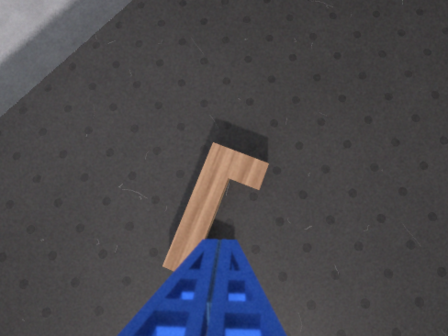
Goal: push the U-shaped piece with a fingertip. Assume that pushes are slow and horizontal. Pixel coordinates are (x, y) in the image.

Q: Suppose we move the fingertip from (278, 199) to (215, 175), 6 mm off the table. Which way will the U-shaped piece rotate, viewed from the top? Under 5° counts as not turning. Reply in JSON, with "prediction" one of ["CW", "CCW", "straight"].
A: {"prediction": "CCW"}

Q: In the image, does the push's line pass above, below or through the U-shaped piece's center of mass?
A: Above it

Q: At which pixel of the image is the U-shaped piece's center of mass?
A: (213, 210)

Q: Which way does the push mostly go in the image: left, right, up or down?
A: left
